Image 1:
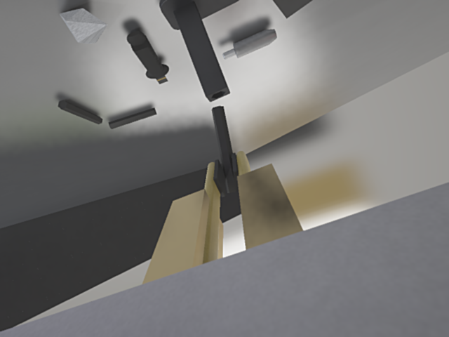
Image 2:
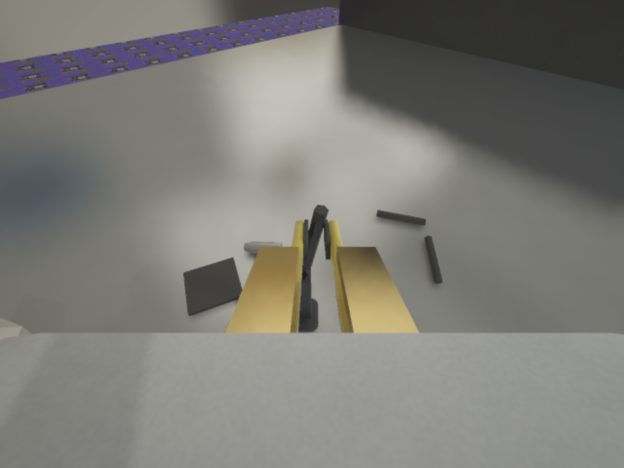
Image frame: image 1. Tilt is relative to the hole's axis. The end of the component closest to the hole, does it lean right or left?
It leans right.
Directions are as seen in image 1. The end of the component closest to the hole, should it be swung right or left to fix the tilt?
It should be swung left.
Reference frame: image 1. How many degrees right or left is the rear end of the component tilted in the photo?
9.9° left.
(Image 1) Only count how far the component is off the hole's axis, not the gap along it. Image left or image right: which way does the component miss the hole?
Image left
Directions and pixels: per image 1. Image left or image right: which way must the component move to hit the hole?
Image right
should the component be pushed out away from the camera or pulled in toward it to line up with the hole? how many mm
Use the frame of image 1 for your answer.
pulled in toward the camera, 3.2 mm
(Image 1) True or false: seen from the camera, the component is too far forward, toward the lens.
False
